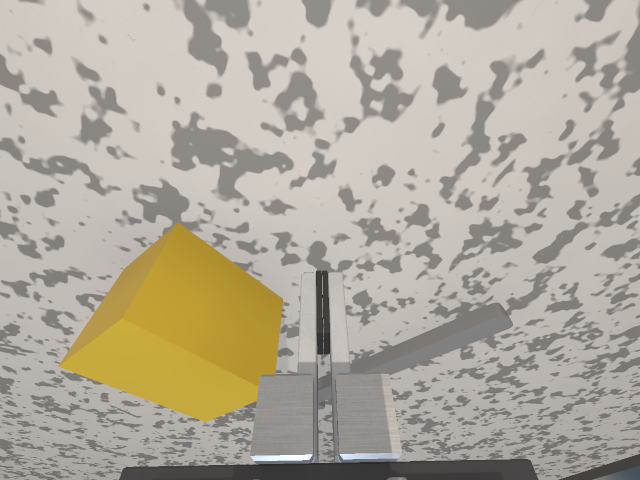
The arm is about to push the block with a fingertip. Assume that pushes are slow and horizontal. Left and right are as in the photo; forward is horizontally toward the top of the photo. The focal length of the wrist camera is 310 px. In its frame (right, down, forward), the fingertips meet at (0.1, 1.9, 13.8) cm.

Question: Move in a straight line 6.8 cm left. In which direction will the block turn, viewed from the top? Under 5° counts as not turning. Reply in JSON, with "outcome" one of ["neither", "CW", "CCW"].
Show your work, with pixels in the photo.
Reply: The push goes from (322, 283) to (168, 283).
In the photo, it goes mostly left.
The center of mass is at (192, 326). Projected to the push's height, it's at (195, 317).
The push's line passes above the center of mass.
Pushing left, above the center of mass, turns it counterclockwise.
Answer: {"outcome": "CCW"}

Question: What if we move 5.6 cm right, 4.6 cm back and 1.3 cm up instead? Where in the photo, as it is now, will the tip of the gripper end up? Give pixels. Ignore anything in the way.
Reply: (433, 363)

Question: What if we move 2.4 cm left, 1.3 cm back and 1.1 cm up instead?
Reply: (268, 321)

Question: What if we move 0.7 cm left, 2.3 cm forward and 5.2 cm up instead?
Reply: (298, 368)
